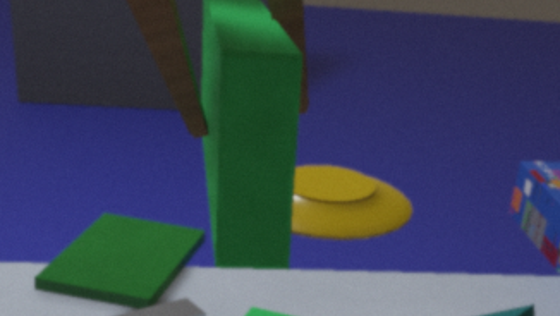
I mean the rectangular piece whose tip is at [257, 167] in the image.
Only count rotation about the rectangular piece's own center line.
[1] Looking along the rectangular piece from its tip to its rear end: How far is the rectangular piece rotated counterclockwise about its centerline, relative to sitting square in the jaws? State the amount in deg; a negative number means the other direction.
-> -17
